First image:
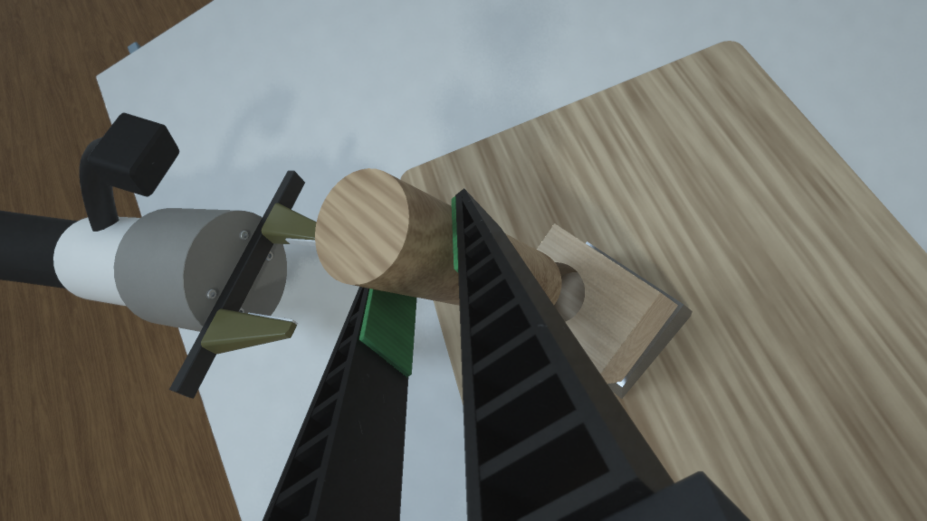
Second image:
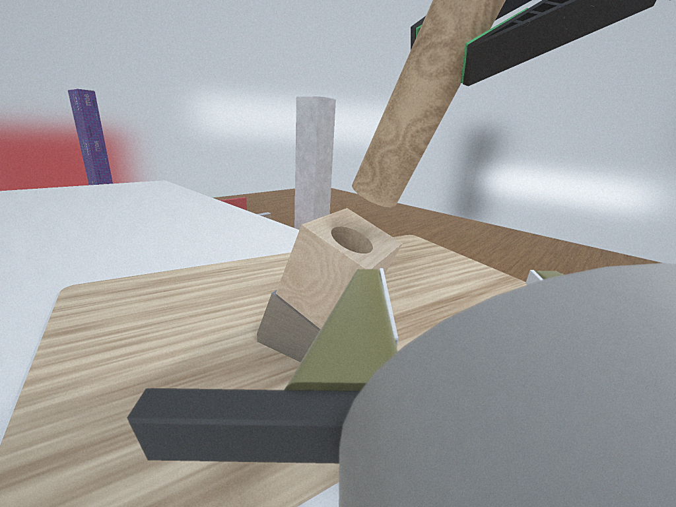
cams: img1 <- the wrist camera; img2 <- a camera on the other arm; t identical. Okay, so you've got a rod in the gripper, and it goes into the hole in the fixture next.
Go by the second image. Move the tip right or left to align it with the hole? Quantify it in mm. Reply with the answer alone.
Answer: 0.0 mm

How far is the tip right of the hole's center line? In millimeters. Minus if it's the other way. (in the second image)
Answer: 0.0

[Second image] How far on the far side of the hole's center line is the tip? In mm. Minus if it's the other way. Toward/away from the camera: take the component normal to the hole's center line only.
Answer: 0.0
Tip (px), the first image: x=528, y=283
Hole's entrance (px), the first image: x=554, y=292
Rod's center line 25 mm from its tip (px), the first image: x=503, y=275
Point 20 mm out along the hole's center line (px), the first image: x=539, y=287
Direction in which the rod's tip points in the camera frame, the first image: [0.48, 0.17, 0.86]
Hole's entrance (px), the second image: x=352, y=239
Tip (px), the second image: x=374, y=194
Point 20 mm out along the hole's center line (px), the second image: x=365, y=212
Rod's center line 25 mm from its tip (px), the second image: x=393, y=154
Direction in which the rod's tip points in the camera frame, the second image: [-0.37, 0.78, 0.50]
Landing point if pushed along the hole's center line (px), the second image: x=352, y=239
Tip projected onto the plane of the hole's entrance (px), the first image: x=554, y=292

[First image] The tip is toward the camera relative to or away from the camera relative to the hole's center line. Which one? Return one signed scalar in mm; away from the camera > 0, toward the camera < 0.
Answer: 0.0

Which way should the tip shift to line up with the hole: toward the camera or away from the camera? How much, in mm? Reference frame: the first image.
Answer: 0.0 mm
